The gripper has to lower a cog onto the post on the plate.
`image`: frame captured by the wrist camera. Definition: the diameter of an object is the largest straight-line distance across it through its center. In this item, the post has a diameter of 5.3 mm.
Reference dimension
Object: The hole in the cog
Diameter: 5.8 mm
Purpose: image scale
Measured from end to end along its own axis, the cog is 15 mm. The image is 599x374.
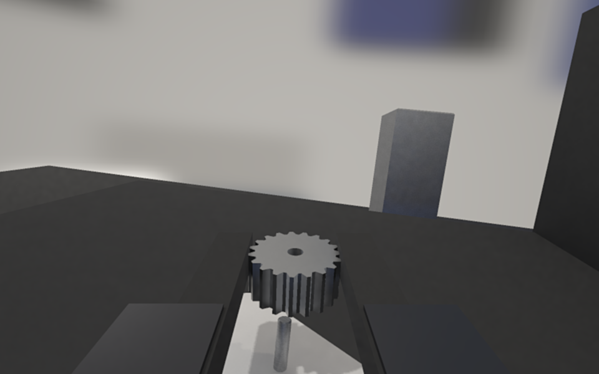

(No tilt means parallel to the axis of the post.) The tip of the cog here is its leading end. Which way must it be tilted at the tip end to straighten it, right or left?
left
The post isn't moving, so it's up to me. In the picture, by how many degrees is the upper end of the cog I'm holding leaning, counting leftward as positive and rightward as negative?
3°
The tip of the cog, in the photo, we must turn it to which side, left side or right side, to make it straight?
left
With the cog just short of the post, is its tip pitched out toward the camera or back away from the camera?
Back away from the camera
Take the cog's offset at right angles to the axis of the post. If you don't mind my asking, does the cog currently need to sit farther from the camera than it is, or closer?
closer
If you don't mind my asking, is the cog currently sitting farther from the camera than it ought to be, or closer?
farther
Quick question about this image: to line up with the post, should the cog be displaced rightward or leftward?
It should be displaced leftward.
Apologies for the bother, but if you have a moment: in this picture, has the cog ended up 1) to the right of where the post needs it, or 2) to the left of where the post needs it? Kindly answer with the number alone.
1
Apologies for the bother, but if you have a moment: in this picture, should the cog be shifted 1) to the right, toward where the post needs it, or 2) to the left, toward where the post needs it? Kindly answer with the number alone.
2
